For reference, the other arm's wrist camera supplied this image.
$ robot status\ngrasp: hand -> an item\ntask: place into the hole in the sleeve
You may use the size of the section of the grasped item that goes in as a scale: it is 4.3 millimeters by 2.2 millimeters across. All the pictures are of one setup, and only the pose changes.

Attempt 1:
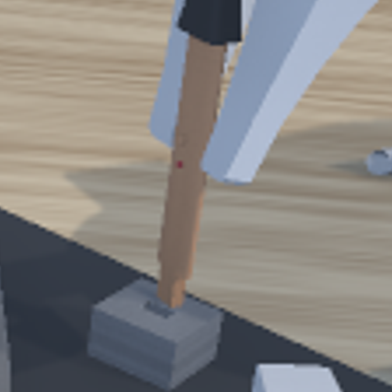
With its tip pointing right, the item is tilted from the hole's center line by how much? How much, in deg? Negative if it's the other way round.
0

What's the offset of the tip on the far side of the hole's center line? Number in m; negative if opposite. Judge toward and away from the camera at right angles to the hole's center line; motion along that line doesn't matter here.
0.0027

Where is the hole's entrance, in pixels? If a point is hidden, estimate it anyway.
(158, 309)

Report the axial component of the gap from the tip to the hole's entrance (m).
0.0003 m

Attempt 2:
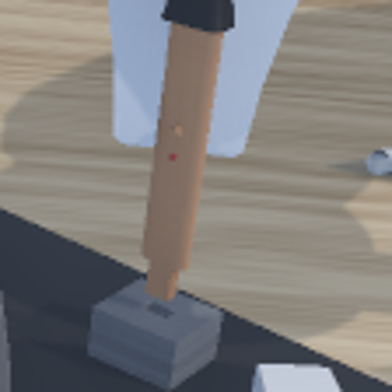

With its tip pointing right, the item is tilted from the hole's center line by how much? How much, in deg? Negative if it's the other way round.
0

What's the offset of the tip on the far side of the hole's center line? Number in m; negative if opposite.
0.0000

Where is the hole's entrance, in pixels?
(158, 309)

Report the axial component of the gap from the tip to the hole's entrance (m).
0.0026 m

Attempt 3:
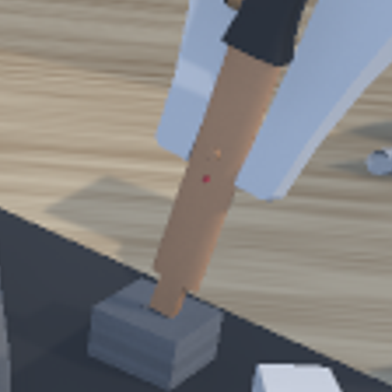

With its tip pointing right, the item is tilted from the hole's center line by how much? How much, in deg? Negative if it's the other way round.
-10

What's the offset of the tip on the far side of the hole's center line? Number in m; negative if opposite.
-0.0012

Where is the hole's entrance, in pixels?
(158, 309)

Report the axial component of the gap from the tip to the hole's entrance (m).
0.0006 m

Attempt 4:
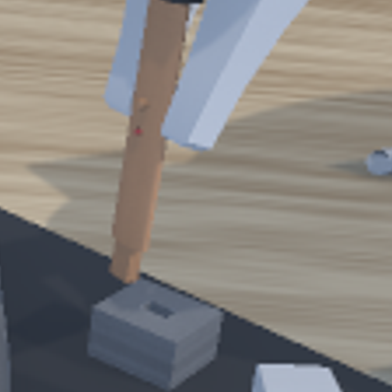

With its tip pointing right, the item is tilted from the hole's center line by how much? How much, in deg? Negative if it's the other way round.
-2

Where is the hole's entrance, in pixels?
(158, 309)

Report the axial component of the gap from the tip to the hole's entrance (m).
0.0054 m
